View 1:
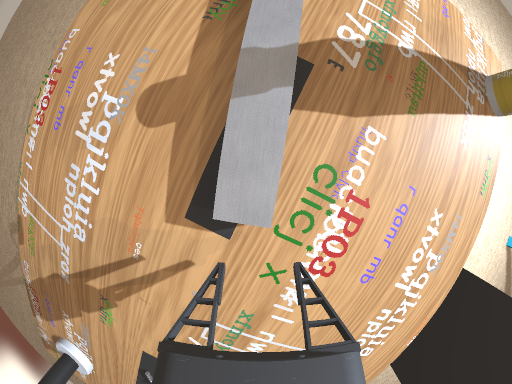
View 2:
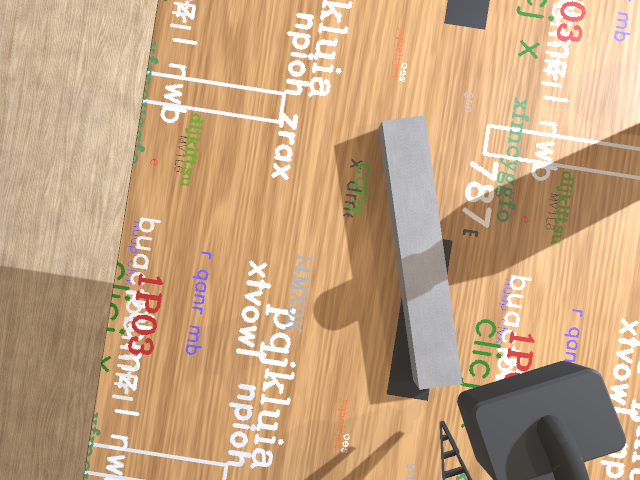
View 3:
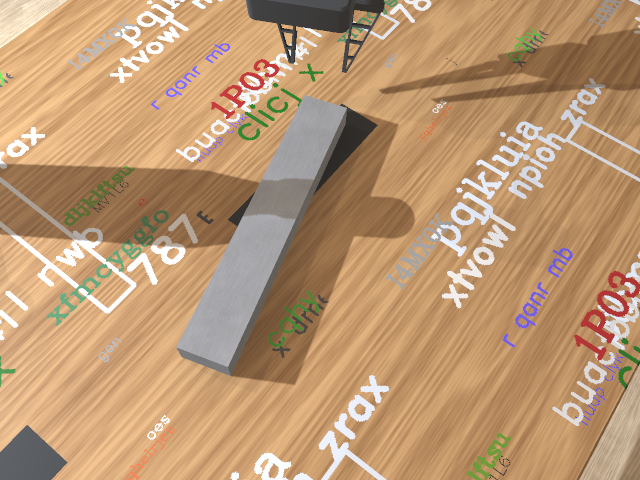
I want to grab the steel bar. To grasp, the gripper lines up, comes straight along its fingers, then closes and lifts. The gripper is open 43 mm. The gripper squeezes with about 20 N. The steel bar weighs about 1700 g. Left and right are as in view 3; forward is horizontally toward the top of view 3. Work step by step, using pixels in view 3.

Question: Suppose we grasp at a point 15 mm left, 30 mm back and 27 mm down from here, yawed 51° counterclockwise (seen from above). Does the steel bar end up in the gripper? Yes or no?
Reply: Open fingertips: [282, 125] and [319, 102]
Their height above the table: 12 mm
Way in: clear.
The fingers overlap it by 12 mm from their tips.
They meet a corner or a slope.
That's too steep for friction to hold.
Answer: No
